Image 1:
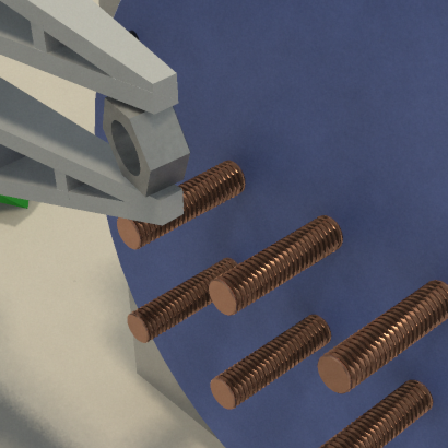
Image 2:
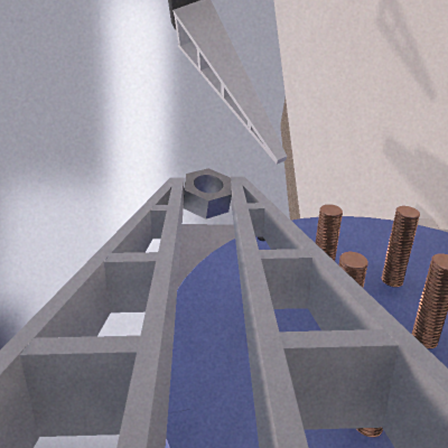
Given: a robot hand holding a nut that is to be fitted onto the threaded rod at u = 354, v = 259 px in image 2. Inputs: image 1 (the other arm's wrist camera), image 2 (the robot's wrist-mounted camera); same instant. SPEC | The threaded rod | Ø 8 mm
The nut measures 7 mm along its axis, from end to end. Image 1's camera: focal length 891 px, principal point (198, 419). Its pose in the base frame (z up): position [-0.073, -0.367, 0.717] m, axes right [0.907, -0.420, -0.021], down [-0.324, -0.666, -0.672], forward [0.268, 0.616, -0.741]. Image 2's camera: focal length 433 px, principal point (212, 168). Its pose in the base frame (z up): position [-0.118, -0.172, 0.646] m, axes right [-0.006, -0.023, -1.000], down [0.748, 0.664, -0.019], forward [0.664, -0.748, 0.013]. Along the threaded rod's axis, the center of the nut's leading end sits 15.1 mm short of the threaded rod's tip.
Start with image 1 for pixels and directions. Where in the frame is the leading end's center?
(166, 130)
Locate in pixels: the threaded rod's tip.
(221, 298)
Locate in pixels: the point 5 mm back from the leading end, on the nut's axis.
(136, 143)
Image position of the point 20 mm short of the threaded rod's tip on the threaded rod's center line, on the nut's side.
(140, 347)
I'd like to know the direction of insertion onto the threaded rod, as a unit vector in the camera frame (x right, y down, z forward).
[0.74, -0.51, 0.44]
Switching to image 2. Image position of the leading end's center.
(205, 202)
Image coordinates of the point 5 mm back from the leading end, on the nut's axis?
(207, 188)
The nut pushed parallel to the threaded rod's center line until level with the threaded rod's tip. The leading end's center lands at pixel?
(205, 246)
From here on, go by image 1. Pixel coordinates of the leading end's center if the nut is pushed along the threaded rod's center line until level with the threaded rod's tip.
(241, 94)
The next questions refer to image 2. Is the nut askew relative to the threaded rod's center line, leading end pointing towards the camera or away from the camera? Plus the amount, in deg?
Away, 10°
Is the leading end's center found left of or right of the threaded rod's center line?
Left
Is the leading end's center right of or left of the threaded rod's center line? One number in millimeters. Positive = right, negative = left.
-43.2
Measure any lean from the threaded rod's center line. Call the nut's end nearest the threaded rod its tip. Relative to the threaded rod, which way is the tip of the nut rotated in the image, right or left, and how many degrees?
Left, 8 degrees
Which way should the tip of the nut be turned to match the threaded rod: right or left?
Right
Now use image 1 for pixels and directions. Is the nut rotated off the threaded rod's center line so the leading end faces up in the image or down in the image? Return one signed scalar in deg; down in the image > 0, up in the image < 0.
3
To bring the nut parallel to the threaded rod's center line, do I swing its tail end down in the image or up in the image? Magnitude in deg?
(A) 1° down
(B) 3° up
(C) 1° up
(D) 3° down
D
